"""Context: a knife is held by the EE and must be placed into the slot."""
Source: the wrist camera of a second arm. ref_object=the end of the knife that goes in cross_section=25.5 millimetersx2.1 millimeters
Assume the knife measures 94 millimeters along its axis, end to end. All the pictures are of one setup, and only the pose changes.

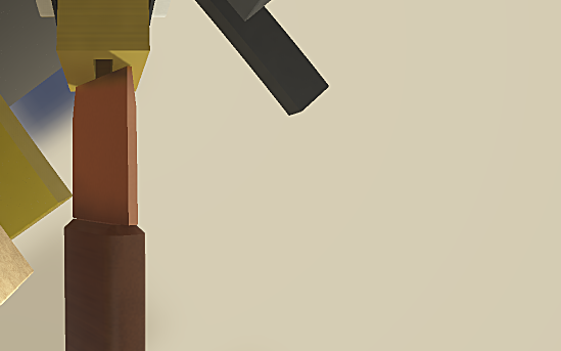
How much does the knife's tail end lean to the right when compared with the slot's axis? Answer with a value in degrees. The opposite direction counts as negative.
0
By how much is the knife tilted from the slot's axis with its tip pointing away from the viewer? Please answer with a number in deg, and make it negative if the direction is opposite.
0
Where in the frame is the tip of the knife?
[101, 77]

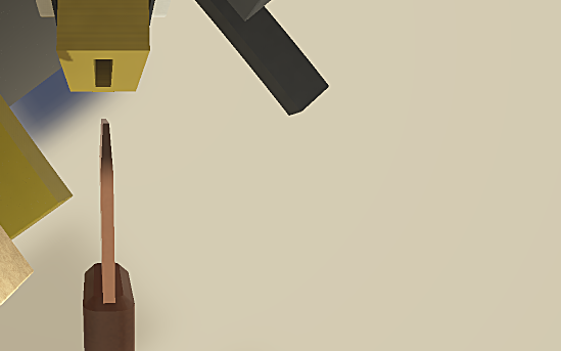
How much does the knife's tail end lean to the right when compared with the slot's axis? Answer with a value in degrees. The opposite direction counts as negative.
1
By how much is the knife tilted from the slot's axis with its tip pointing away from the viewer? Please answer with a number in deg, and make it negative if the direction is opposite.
-9
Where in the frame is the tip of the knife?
[104, 120]
